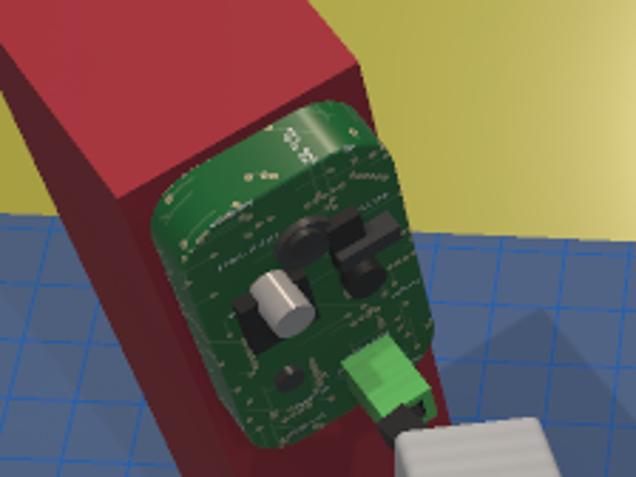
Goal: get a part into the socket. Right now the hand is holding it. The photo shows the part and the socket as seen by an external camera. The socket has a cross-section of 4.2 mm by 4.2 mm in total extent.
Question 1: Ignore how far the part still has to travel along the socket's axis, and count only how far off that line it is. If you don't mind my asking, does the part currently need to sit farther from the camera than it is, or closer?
farther
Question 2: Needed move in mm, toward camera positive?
-47.3 mm
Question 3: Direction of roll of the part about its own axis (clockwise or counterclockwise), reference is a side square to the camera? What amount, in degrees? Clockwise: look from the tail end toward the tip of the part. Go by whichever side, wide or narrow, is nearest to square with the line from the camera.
Can't tell exactly from this view: somewhere between 33° clockwise and 5° counterclockwise. I'd look again from closer, or from another side.
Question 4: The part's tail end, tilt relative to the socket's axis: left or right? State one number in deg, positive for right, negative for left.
8
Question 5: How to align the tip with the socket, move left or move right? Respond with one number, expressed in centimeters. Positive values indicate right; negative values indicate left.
0.21
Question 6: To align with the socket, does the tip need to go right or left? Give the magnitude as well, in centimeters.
right, 0.21 cm
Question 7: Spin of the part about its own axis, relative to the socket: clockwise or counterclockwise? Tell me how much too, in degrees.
Can't tell exactly from this view: somewhere between 22° clockwise and 16° counterclockwise. A closer look or another angle would help.
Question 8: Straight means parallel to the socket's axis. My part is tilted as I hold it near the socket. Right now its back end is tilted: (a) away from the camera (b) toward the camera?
b
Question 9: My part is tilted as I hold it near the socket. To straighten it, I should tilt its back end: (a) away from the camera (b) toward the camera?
a
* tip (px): [393, 423]
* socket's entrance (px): [410, 416]
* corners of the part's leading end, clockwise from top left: [374, 423], [401, 402], [412, 422], [385, 443]
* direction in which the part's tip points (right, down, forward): [-0.67, -0.50, 0.55]
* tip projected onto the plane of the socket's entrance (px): [273, 268]
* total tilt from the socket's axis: 14°
